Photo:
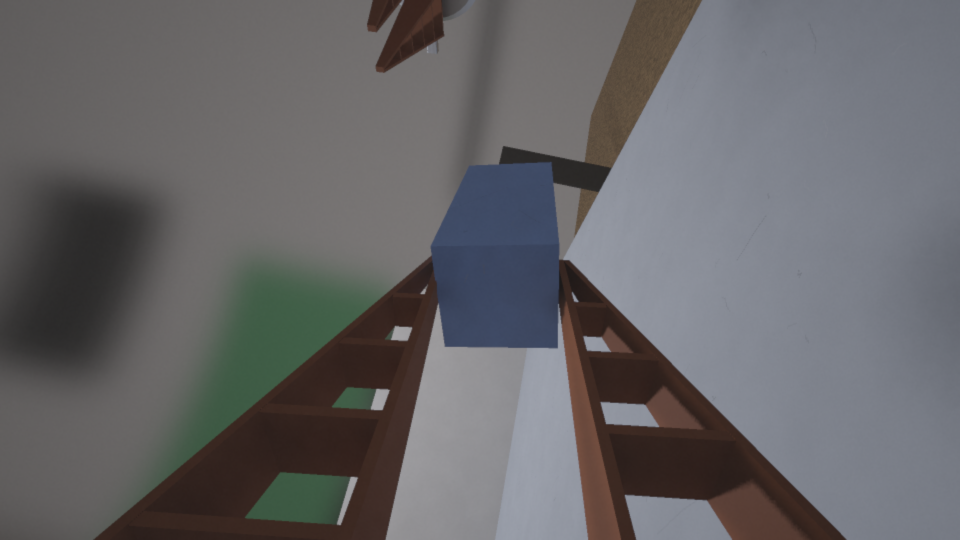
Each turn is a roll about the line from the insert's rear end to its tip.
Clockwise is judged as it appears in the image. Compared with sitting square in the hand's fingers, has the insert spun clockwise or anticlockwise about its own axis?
Anticlockwise

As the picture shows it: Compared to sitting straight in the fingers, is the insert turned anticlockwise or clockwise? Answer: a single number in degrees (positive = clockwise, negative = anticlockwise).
-5.4

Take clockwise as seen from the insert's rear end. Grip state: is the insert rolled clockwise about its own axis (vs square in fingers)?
No

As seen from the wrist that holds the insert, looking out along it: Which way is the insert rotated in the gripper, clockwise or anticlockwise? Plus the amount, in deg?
Anticlockwise, 5.4 degrees
